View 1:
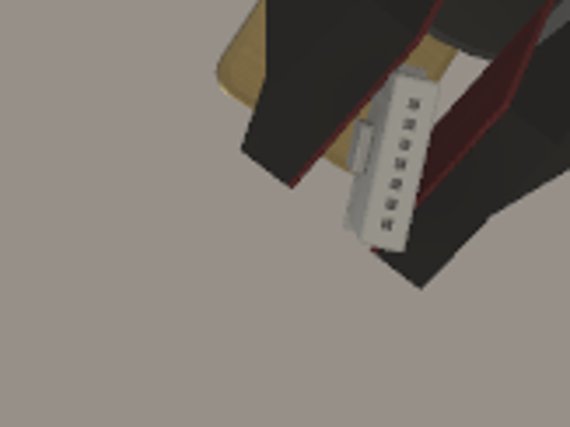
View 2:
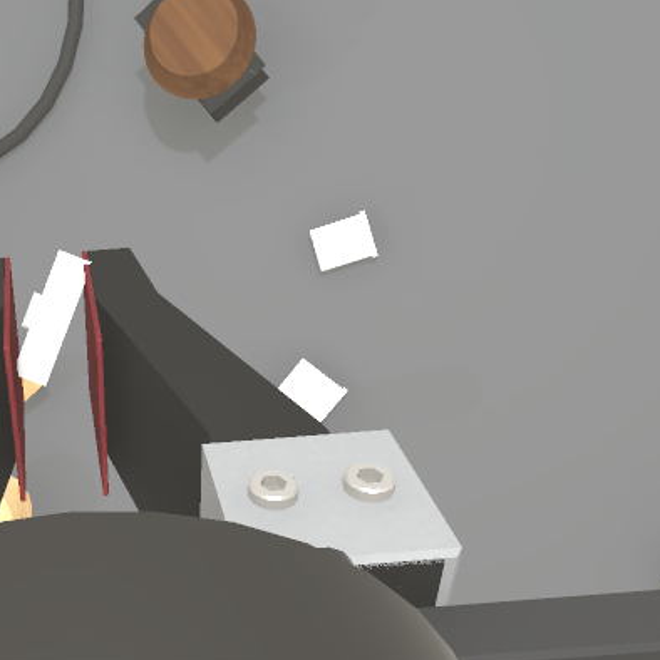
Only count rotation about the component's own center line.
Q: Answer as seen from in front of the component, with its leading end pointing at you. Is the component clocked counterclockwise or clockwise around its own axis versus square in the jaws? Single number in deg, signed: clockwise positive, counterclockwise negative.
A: -25

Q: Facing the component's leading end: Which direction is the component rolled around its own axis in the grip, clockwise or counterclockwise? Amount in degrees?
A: Counterclockwise, 25 deg
